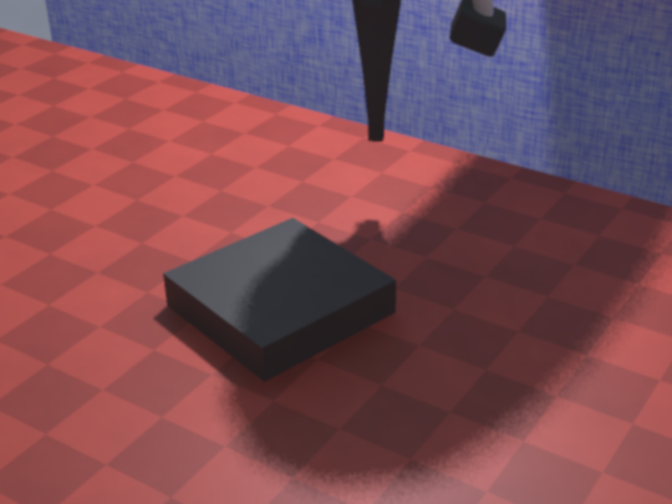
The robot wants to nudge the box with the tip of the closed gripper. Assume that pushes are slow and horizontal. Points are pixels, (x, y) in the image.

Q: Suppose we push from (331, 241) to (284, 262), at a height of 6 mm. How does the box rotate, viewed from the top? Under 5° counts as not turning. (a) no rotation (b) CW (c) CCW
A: c
